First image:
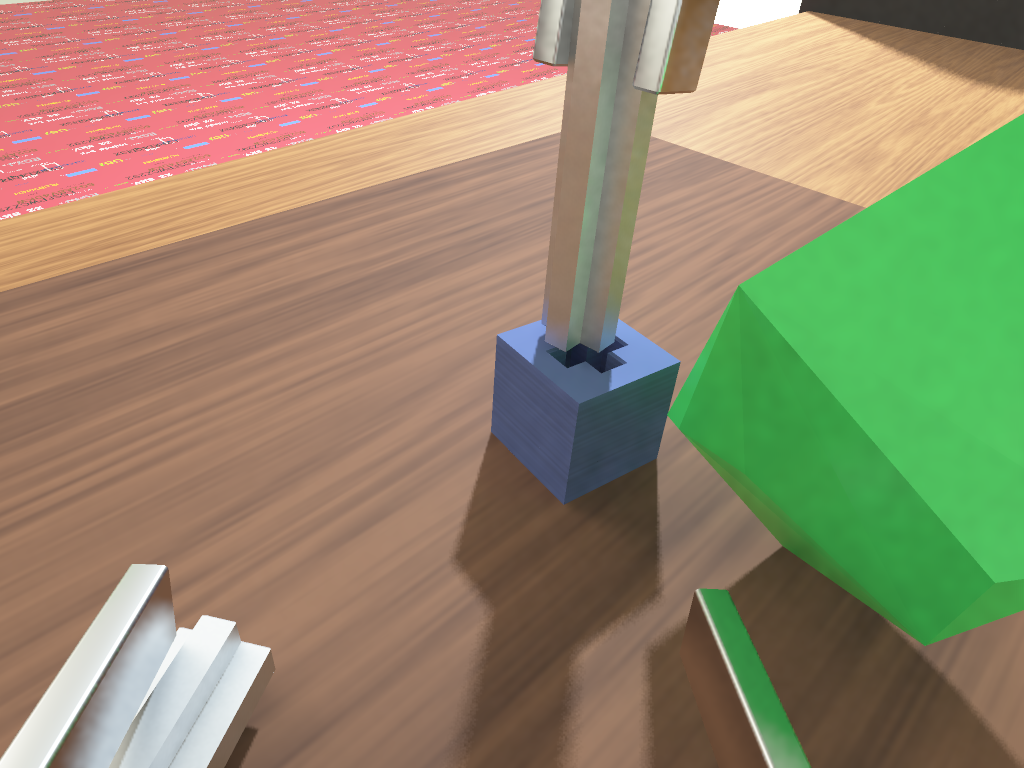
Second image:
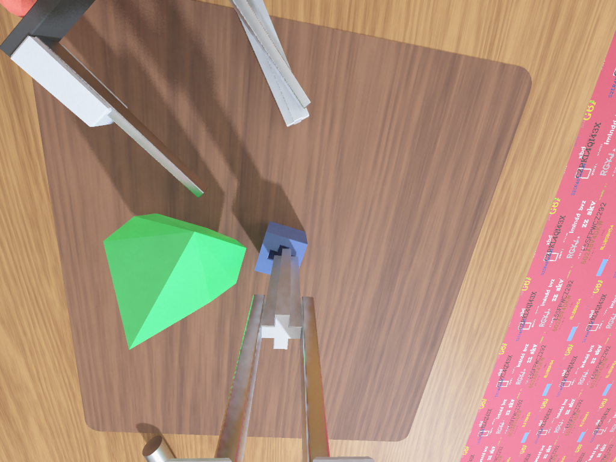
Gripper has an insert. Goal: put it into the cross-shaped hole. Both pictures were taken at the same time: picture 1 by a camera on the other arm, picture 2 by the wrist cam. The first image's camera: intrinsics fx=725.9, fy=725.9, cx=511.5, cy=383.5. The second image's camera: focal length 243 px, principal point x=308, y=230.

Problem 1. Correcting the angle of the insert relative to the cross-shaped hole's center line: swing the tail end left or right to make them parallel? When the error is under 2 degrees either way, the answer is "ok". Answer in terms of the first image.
ok

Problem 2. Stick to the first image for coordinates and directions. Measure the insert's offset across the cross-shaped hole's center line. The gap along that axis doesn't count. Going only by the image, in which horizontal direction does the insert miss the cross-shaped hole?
Leftward

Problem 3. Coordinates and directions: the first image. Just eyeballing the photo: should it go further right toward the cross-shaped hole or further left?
It should go further right.

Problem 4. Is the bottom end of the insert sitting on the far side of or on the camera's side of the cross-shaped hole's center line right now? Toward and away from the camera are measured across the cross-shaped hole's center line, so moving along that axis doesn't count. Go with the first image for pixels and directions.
Far side

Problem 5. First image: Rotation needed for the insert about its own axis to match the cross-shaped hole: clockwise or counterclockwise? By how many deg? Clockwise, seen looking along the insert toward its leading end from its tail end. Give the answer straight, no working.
14 degrees clockwise

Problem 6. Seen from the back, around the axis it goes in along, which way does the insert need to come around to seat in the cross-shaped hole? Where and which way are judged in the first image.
Clockwise
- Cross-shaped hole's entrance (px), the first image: x=587, y=347
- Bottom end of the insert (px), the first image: x=577, y=334
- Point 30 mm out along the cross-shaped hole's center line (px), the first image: x=603, y=244
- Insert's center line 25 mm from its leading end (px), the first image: x=588, y=248
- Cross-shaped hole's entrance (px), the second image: x=280, y=257
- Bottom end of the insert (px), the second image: x=286, y=259
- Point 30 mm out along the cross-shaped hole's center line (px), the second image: x=278, y=274
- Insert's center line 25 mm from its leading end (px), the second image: x=285, y=273
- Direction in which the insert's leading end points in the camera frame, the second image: [-0.06, -0.29, 0.96]
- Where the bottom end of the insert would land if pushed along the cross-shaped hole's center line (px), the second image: x=286, y=258
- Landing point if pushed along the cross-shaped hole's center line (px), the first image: x=576, y=340

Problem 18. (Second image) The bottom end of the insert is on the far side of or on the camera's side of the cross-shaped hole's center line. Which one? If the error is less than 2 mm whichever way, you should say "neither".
neither
